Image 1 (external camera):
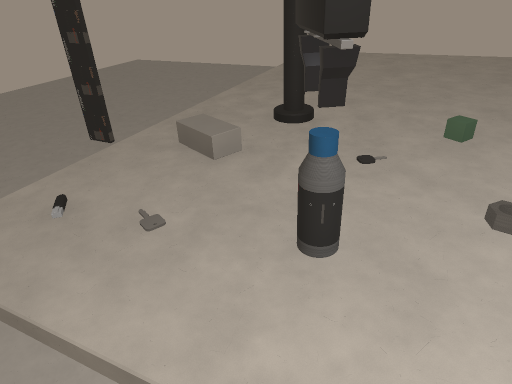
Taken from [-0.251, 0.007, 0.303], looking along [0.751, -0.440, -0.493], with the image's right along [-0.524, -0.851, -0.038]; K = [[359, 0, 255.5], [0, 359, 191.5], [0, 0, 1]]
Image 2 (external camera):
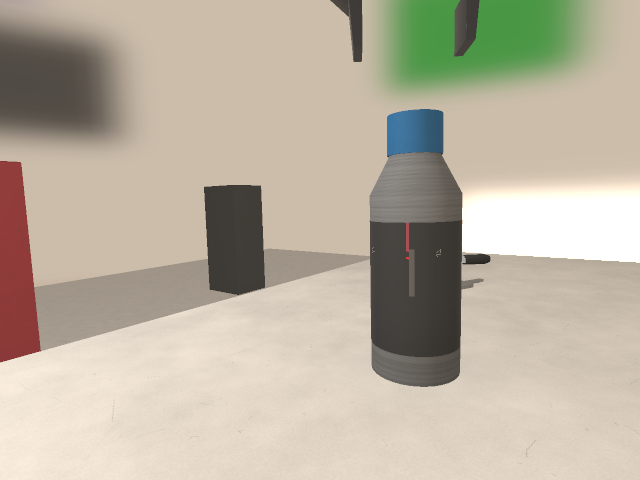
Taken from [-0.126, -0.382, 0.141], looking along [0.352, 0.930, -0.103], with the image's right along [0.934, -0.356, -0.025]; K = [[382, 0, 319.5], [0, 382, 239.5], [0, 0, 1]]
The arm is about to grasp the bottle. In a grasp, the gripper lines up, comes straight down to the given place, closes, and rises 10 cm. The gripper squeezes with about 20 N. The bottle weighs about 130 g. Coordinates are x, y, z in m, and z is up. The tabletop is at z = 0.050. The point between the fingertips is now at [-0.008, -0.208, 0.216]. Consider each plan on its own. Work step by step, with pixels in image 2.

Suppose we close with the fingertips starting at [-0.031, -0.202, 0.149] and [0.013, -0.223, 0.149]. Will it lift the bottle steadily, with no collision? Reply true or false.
Open fingertips: [366, 184] and [462, 181]
Their height above the table: 0.099 m
Way in: clear.
The fingers overlap it by 0.034 m from their tips.
Width at the pads: 0.039 m
Once gripped, the pads press on it about 25° from head-on.
Weight: about 130 g
Center of mass: [414, 262], 0.001 m horizontally from the middle of where it's gripped
The pads can hold that.
Answer: true

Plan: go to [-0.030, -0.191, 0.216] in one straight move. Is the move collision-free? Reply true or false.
Path of the gripper's tip: [410, 51] to [356, 58]
Height above the table: 0.166 m to 0.166 m
Nothing is in the way.
Answer: true

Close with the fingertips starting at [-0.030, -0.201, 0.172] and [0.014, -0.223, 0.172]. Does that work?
Open fingertips: [366, 139] and [464, 136]
Their height above the table: 0.122 m
Way in: clear.
The fingers overlap it by 0.011 m from their tips.
Width at the pads: 0.027 m
Once gripped, the pads press on it head-on.
Weight: about 130 g
Center of mass: [414, 262], 0.000 m horizontally from the middle of where it's gripped
The pads can hold that.
Answer: Yes.

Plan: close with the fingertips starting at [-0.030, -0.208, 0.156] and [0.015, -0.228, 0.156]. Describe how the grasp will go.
Open fingertips: [373, 169] and [473, 166]
Their height above the table: 0.106 m
Way in: clear.
The fingers overlap it by 0.027 m from their tips.
Width at the pads: 0.033 m
Once gripped, the pads press on it about 25° from head-on.
Weight: about 130 g
Center of mass: [414, 262], 0.005 m horizontally from the middle of where it's gripped
The pads can hold that.
Answer: It's held firmly, and lifts cleanly.

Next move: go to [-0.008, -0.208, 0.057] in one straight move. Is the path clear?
Path of the gripper's tip: [410, 51] to [410, 351]
Height above the table: 0.166 m to 0.007 m
After 0.073 m, a finger hits the bottle at [459, 193].
Answer: No
